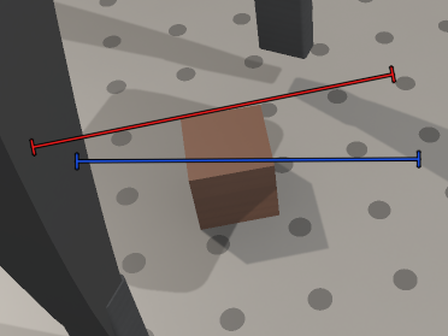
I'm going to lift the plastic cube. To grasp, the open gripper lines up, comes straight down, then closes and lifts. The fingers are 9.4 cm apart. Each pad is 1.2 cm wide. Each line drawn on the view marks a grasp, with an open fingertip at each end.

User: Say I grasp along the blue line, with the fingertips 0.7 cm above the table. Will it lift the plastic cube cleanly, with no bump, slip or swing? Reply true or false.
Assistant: true
